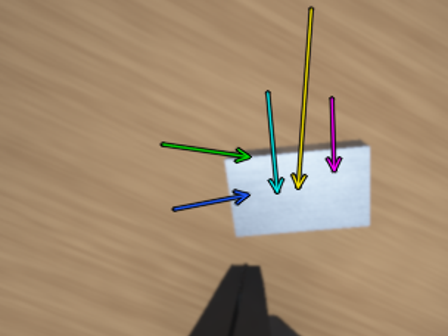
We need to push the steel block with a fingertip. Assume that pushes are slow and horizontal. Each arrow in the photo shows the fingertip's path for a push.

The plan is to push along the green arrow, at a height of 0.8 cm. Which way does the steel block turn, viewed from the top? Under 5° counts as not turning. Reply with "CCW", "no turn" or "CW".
CW
